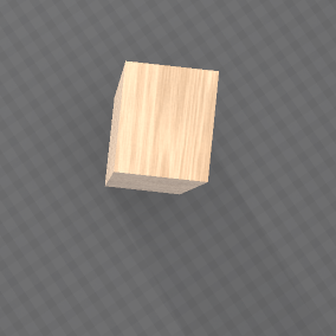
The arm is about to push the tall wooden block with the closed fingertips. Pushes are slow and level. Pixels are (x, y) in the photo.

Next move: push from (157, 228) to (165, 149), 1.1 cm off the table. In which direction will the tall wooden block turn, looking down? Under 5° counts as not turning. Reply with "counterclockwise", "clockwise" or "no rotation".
counterclockwise
